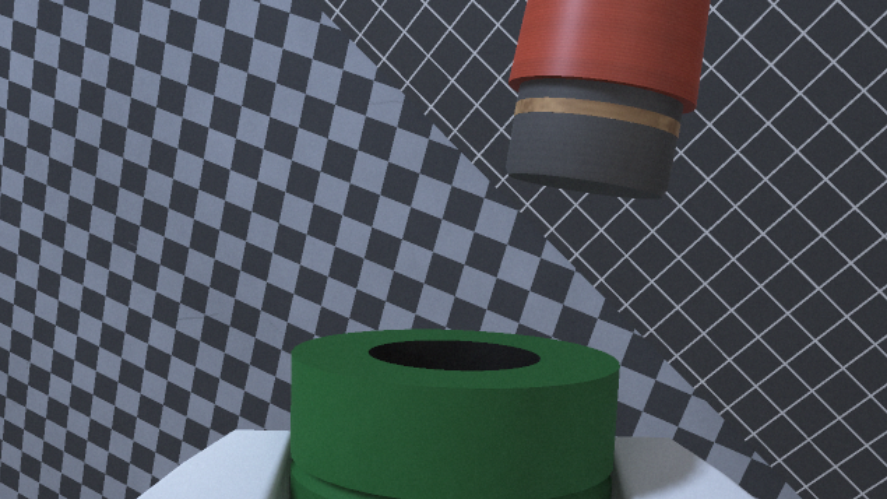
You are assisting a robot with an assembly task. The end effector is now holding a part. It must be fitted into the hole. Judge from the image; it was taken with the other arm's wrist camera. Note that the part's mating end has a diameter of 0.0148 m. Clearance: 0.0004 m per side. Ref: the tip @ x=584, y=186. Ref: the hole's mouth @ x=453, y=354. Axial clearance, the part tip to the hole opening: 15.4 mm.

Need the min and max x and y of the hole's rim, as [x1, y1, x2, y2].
[368, 340, 540, 370]

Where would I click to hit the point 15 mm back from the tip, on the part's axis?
x=614, y=21

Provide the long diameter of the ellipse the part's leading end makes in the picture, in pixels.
154 px

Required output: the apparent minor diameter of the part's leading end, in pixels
13 px

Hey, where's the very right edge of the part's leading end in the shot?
x=661, y=198

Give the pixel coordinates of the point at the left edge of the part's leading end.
x=508, y=175

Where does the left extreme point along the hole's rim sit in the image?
x=369, y=350

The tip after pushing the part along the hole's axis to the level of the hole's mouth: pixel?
x=574, y=350

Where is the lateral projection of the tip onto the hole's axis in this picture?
x=460, y=183

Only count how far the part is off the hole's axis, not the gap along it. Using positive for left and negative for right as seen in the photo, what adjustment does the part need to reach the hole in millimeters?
+11 mm

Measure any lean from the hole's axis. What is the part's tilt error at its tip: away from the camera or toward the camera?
The tip is off by 5° toward the camera.

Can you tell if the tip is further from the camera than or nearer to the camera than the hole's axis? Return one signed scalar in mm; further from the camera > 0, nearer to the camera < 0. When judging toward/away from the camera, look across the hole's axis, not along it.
5

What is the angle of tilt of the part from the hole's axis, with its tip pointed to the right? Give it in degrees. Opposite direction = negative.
-7

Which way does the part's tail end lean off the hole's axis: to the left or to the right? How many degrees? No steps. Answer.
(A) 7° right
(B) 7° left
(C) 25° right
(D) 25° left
A
